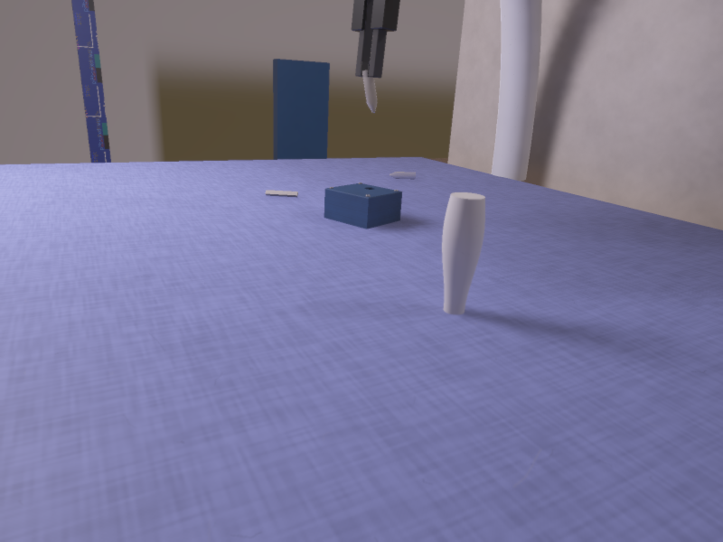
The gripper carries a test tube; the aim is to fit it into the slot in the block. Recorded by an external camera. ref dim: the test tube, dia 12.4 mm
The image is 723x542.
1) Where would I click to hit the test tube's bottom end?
(373, 112)

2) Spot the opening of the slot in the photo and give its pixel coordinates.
(370, 188)

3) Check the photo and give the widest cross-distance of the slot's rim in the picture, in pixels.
12 px

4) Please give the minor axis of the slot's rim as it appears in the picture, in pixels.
2 px

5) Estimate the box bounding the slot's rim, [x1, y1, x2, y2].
[364, 187, 376, 189]

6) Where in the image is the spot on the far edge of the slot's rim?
(370, 187)

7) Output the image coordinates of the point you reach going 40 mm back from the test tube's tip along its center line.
(368, 76)

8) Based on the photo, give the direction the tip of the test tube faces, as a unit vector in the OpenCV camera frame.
[0.15, 0.98, 0.13]

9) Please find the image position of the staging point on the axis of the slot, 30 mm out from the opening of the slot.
(371, 163)

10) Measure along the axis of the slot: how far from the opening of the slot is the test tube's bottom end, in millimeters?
87.8 mm

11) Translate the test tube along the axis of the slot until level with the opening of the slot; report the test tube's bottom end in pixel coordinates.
(369, 188)

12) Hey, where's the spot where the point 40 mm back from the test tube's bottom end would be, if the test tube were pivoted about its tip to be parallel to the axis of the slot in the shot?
(375, 75)

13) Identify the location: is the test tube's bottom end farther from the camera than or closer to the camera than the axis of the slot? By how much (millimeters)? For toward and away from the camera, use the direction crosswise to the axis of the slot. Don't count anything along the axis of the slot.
Can't tell exactly from this view: somewhere between 9.0 mm closer and 18.0 mm farther. A closer look or another angle would help.

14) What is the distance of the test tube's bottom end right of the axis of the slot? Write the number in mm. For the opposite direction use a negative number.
-1.3

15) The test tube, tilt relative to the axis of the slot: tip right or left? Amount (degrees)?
right, 12°

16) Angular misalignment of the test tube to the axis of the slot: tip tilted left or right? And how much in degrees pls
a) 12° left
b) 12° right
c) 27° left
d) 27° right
b
